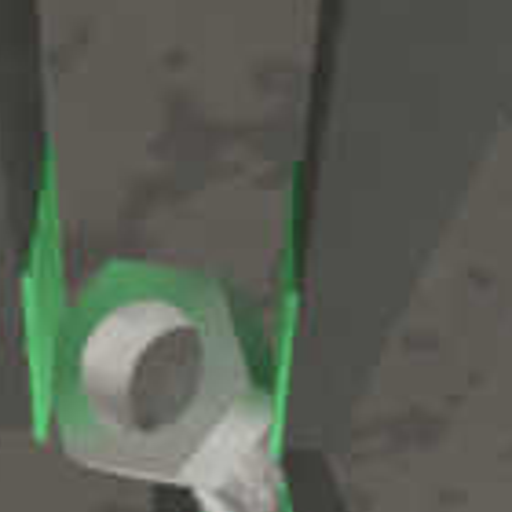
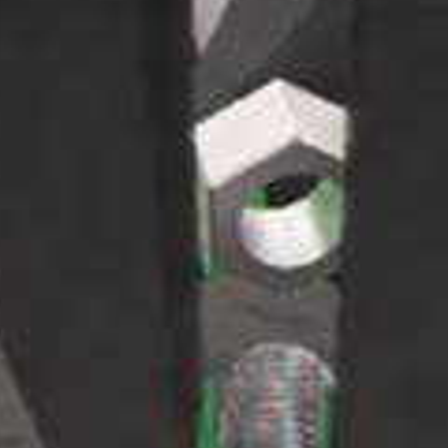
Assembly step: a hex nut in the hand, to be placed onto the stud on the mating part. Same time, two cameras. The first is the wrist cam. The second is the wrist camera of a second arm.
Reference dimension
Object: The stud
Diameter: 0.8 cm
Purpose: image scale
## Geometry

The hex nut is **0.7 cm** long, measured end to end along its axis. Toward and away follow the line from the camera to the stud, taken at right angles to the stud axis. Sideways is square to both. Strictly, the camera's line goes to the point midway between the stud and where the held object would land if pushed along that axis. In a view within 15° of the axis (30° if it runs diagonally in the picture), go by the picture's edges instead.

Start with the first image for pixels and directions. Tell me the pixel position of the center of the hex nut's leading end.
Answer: (185, 386)

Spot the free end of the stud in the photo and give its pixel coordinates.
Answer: (202, 399)

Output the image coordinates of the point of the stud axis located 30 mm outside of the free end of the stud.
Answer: (105, 178)

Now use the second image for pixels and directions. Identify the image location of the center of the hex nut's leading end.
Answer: (294, 221)

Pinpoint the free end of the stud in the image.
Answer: (281, 389)

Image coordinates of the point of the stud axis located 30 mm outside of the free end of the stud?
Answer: (298, 197)

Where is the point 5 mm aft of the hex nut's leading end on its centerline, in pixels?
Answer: (279, 180)

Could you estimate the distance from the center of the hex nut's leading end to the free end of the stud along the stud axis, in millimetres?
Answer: 13.9

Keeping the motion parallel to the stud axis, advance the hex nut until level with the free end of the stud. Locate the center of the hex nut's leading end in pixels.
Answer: (285, 315)

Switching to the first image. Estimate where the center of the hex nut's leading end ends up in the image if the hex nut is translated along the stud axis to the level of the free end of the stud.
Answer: (222, 467)

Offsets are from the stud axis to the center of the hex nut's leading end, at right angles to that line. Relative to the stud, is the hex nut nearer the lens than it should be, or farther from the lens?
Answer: Nearer

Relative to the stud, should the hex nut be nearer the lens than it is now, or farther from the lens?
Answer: Farther

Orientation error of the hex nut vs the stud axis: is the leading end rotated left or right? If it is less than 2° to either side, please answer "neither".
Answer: Right

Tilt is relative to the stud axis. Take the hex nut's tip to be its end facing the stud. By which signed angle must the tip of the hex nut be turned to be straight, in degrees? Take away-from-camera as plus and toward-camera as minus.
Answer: -8.4°

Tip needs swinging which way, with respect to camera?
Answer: Toward the camera.

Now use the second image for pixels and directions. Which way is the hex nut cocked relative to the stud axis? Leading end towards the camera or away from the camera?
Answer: Away

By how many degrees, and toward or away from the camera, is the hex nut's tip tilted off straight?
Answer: 9.8 degrees, away from the camera.
